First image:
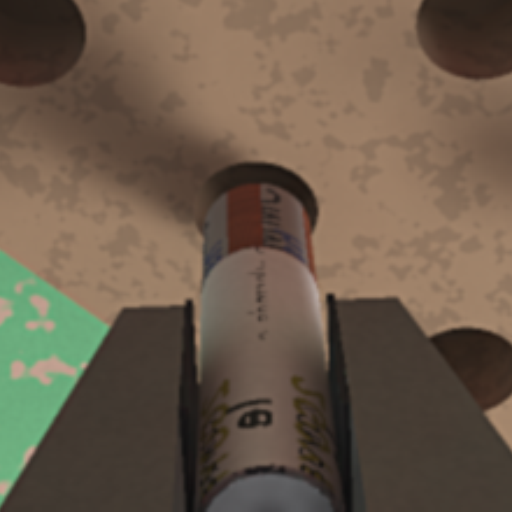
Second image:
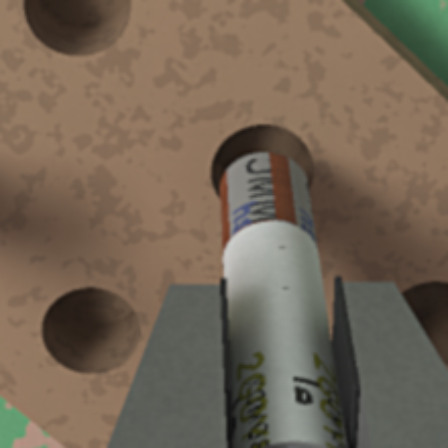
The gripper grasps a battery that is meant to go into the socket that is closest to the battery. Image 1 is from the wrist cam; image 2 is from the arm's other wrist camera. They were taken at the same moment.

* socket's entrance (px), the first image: (255, 212)
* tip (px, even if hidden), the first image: (256, 230)
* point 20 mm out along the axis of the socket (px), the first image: (255, 355)
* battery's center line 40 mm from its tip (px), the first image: (268, 495)
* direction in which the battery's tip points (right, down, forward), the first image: [0.01, -0.28, 0.96]
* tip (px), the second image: (263, 186)
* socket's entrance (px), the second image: (262, 172)
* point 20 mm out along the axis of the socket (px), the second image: (278, 251)
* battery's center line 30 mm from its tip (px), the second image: (281, 370)
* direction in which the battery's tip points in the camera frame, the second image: [0.03, -0.48, 0.88]
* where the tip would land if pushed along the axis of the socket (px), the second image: (261, 175)
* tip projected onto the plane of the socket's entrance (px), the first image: (256, 209)
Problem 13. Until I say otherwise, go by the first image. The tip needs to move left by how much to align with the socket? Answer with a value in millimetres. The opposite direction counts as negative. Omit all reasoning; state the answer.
0.1
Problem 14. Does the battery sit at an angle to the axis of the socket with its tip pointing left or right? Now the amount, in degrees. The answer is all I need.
left, 1°
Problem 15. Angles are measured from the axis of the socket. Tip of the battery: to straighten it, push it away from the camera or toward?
Toward
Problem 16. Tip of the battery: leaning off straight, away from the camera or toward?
Away
